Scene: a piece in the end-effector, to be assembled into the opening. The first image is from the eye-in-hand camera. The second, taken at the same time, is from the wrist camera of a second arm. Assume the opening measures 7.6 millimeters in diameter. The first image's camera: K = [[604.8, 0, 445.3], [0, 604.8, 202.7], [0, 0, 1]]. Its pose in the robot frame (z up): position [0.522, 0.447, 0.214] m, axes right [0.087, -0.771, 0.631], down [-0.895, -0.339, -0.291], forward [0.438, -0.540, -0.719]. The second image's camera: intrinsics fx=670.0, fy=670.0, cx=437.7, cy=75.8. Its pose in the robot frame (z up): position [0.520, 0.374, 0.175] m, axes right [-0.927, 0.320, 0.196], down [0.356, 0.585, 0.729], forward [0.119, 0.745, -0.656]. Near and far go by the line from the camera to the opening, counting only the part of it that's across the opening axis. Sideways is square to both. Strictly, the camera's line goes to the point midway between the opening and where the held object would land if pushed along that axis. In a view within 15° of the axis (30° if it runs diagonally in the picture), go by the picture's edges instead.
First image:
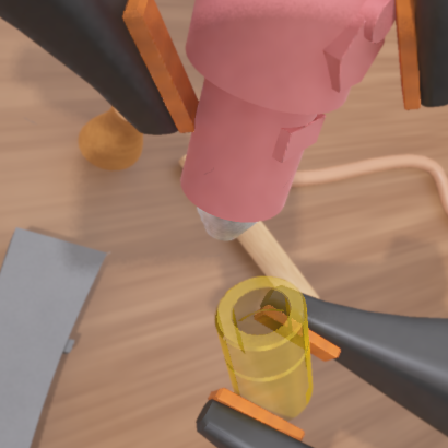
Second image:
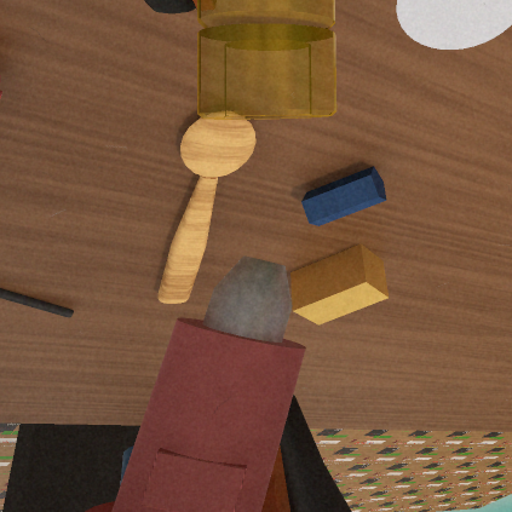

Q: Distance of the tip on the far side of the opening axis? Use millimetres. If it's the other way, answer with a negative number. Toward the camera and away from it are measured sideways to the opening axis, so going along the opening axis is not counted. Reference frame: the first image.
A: 3.7
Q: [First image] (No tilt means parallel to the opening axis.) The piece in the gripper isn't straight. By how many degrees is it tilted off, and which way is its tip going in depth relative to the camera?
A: 4°, tip toward the camera
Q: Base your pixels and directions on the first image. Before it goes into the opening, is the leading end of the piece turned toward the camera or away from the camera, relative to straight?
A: toward
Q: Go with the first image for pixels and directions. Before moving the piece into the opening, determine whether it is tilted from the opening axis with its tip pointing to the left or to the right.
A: Left
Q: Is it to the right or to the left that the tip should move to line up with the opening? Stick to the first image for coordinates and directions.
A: Right
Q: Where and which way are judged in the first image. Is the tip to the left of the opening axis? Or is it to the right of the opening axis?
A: Left
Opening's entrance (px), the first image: (261, 310)
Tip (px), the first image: (222, 229)
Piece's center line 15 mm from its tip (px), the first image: (252, 129)
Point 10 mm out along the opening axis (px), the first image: (253, 265)
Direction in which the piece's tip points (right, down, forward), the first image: [-0.41, 0.76, 0.51]
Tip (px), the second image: (264, 260)
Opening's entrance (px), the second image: (268, 117)
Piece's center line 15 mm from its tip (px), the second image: (211, 434)
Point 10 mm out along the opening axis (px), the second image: (269, 229)
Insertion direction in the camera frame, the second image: [-0.03, -1.00, 0.09]
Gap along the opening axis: 13.4 mm
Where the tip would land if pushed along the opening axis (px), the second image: (263, 118)
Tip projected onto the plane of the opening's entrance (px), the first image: (236, 293)
